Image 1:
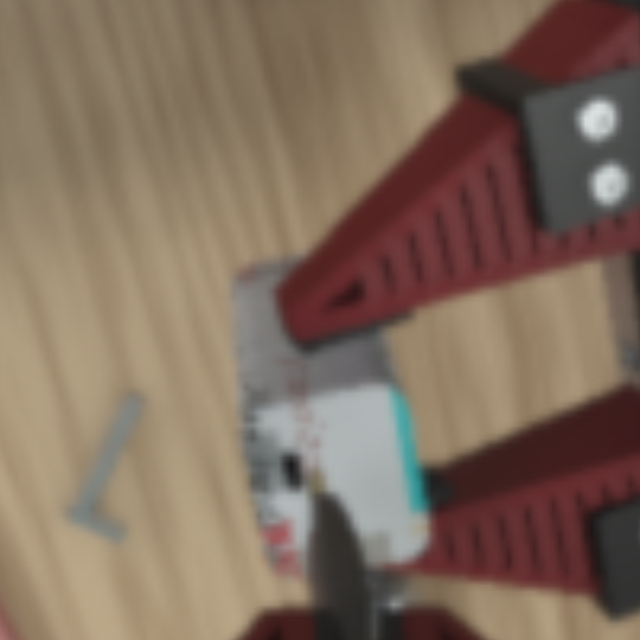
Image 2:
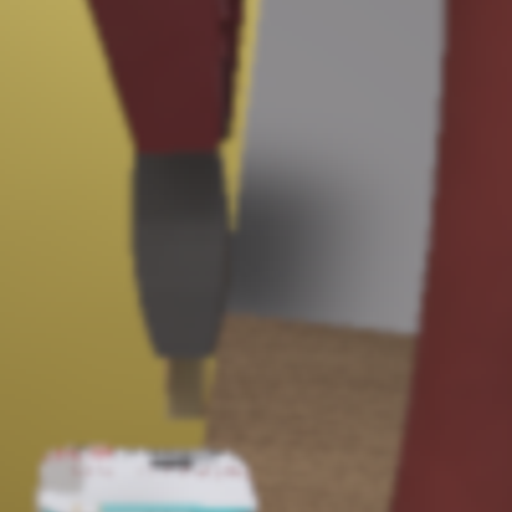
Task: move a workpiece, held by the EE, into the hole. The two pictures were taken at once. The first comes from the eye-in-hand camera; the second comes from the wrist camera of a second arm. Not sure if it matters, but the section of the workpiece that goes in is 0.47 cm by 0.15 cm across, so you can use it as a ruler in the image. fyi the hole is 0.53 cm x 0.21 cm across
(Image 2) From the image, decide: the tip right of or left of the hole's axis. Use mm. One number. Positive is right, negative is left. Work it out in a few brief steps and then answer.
Tip at (186, 417), hole at (172, 464)
Gap along the axis ≈ 6.4 mm
Pushed straight in, it lands at (184, 471)
Its miss has a component of 12.6 px right
Scale that way ≈ 8.81 px/mm
Offset = 12.6 / 8.81 = 1.4 mm
Answer: +1.4
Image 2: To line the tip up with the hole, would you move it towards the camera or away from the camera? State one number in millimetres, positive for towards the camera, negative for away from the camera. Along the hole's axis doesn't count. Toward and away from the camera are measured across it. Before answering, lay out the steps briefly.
Image 2: tip at (186, 417), hole at (172, 464)
Image 1: tip at (315, 483), hole at (293, 471)
Let g be the gap along the axis, d the offset away from image 2's camera, and s the offset to the right in image 2
s ≈ 1.4 mm
In image 2 it looks 5.2 mm out along the axis: 0.94 g + 0.34 d = 5.2
In image 1 it looks 2.2 mm across the axis (right is positive): -1.0 d + 0.01 s = 2.2
Solving: g = 6.3 mm, d = -2.2 mm
Answer: -2.2
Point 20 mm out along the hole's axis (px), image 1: (303, 559)
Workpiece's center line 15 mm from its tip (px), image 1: (331, 558)
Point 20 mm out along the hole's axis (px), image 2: (178, 292)
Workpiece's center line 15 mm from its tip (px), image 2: (182, 286)
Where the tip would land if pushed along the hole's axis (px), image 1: (311, 457)
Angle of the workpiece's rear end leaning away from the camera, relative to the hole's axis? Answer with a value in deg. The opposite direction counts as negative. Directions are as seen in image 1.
+4
